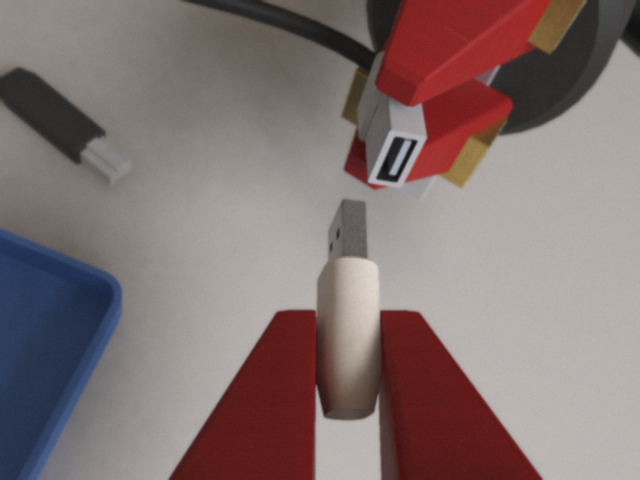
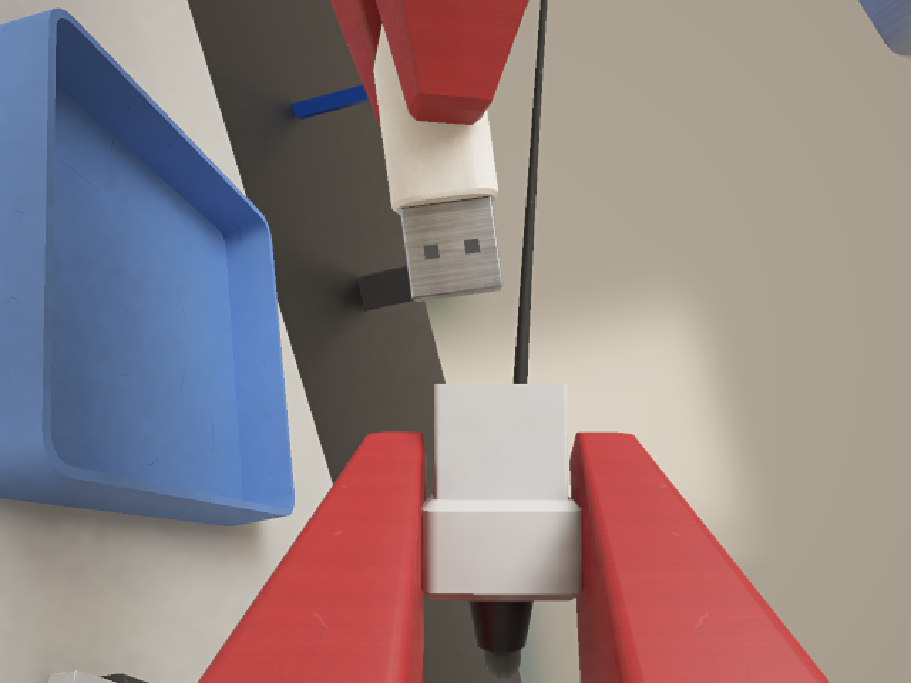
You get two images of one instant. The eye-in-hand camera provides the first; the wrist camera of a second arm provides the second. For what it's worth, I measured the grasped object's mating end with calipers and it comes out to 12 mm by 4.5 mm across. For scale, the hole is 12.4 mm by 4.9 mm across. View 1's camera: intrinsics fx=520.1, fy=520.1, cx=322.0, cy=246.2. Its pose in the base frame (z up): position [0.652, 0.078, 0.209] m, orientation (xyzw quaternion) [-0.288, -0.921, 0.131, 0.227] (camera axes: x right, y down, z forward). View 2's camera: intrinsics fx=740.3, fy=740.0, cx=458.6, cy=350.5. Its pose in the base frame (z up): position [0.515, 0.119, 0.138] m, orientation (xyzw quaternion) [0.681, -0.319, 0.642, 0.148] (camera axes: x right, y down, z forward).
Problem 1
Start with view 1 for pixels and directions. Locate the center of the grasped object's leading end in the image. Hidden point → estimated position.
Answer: [346, 216]
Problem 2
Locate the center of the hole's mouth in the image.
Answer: [396, 160]
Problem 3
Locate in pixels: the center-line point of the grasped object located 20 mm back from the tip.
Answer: [347, 313]
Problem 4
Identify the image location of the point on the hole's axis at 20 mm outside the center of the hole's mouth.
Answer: [404, 240]
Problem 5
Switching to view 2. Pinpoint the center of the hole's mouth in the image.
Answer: [499, 384]
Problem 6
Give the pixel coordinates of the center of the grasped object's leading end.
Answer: [457, 294]
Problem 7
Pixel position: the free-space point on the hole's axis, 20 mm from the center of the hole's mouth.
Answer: [499, 217]
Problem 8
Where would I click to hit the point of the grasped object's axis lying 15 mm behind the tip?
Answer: [442, 183]
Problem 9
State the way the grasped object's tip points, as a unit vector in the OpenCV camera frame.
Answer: [0.13, 0.99, -0.04]
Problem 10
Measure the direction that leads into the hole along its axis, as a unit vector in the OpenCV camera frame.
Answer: [0.00, 1.00, -0.06]
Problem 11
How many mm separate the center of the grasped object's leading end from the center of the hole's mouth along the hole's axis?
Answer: 12.1 mm
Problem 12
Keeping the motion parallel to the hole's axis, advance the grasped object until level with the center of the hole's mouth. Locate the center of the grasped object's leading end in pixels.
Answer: [457, 386]
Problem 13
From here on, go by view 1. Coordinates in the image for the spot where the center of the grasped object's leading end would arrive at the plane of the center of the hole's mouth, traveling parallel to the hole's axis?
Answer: [344, 170]
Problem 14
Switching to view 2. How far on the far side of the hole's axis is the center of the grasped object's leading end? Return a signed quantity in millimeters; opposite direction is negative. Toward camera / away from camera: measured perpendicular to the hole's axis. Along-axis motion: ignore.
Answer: 9.3
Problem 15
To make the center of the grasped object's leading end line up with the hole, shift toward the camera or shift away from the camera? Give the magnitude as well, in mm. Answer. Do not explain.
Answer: 9.3 mm toward
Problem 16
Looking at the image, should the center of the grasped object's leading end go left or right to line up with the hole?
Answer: right
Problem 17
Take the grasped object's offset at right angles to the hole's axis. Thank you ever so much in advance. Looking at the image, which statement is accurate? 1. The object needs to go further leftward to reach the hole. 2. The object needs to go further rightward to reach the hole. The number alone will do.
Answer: 2
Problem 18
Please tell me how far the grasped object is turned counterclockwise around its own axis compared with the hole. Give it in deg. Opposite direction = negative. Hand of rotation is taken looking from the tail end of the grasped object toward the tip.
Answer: 0
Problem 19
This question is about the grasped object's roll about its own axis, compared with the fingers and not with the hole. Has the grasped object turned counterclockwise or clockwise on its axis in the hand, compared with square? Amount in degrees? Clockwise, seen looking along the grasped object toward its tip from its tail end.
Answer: 13 degrees clockwise
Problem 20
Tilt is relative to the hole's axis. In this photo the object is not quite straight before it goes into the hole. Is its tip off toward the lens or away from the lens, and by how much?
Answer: Away from the lens, 2°
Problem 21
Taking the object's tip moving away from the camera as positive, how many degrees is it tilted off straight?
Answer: 2°
